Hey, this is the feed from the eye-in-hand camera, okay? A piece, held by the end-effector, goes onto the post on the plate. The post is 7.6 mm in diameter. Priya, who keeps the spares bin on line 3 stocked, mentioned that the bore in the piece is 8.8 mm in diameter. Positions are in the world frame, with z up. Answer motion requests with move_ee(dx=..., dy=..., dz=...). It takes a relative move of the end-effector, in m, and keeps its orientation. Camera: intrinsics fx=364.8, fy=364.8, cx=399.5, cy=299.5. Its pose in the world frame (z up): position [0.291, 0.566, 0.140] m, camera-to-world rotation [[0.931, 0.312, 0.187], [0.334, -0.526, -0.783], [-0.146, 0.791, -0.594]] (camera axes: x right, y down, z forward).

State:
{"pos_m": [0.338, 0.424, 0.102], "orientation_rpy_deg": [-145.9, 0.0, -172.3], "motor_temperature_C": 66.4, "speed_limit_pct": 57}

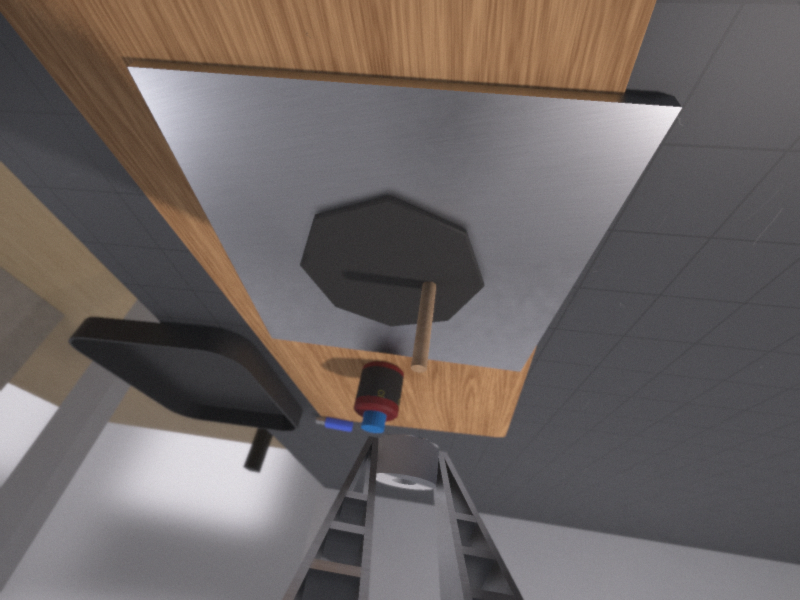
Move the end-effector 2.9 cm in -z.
move_ee(dx=0.000, dy=0.000, dz=-0.029)
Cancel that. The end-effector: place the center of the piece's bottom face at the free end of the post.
move_ee(dx=0.004, dy=-0.013, dz=-0.039)
